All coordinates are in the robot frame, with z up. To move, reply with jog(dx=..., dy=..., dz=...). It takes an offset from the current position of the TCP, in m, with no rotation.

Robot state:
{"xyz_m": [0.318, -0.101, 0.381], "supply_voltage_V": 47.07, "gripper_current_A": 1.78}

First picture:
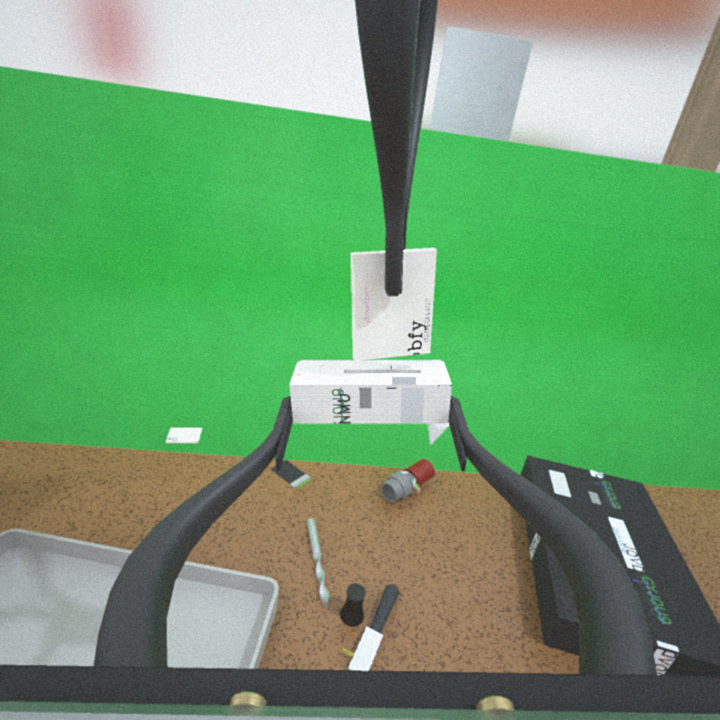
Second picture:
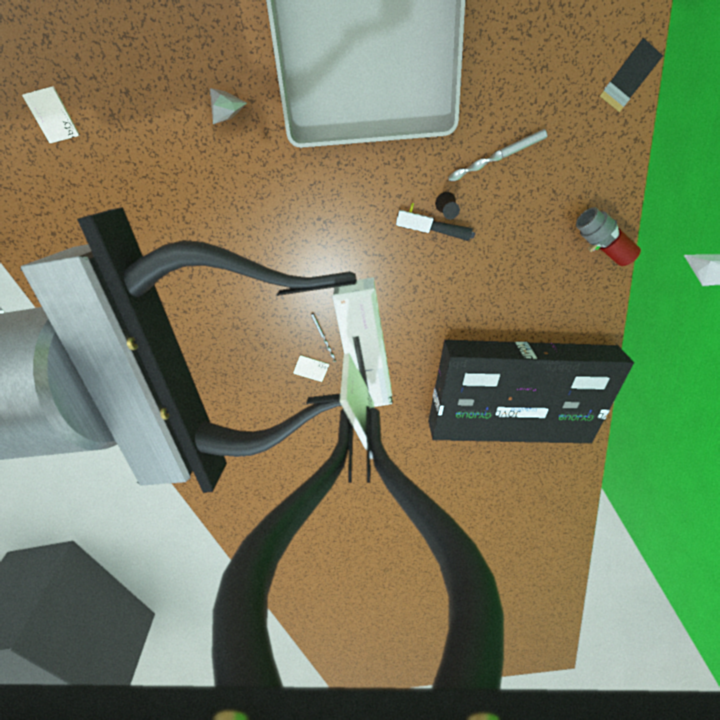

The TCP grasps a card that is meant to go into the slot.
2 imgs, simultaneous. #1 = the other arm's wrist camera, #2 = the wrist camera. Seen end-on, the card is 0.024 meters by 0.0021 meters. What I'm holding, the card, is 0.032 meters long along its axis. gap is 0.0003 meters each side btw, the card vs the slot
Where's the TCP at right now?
[0.318, -0.101, 0.381]
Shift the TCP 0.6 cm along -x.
jog(dx=-0.006, dy=0.000, dz=0.000)
